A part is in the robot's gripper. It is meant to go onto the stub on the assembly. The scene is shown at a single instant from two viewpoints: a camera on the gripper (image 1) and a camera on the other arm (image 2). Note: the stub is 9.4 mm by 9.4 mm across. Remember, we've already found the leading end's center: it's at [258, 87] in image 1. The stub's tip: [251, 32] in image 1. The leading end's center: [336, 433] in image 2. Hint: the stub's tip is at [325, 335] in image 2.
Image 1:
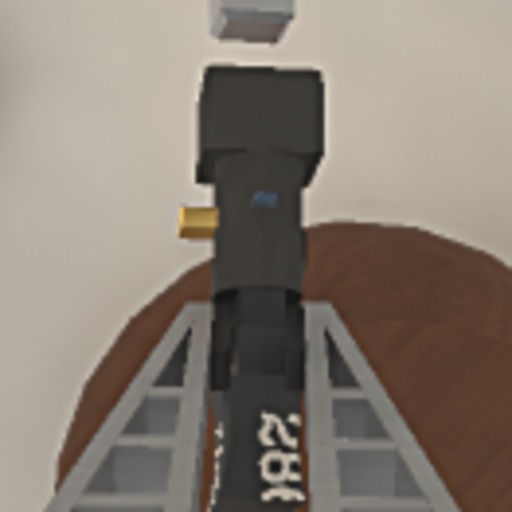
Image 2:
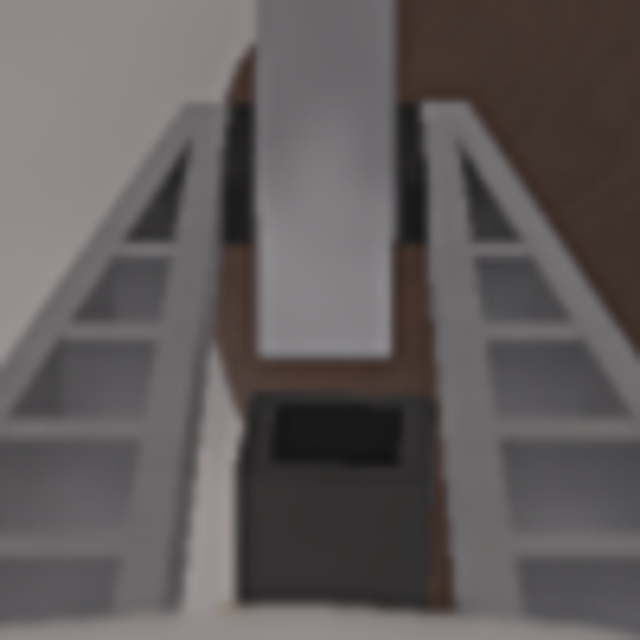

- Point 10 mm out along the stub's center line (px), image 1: [250, 108]
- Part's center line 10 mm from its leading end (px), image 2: [336, 553]
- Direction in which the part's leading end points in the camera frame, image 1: [0.01, -0.96, 0.27]
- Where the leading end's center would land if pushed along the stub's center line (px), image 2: [336, 342]
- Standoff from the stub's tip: 8 mm
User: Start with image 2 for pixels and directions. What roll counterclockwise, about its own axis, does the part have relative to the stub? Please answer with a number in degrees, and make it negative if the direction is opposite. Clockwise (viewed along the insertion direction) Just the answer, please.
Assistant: 4
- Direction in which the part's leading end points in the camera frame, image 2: [0.00, -0.96, -0.30]
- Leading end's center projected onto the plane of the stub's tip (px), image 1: [259, 29]
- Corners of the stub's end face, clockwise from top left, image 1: [227, 19], [285, 23], [274, 44], [218, 40]
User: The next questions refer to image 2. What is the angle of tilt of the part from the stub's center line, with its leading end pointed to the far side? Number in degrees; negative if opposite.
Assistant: 3
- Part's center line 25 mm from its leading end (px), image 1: [257, 284]
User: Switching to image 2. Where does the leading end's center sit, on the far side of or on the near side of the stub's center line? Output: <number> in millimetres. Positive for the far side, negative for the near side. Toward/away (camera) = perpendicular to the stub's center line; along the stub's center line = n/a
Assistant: -1
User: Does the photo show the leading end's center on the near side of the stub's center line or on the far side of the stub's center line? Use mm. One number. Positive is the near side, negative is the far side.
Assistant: 1
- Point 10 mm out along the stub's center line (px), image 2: [325, 454]
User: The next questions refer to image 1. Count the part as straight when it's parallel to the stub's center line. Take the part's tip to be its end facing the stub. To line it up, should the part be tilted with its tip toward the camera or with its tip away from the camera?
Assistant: Tilt it 3° with its tip toward the camera.
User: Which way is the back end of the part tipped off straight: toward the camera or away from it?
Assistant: The back end is tipped toward the camera.
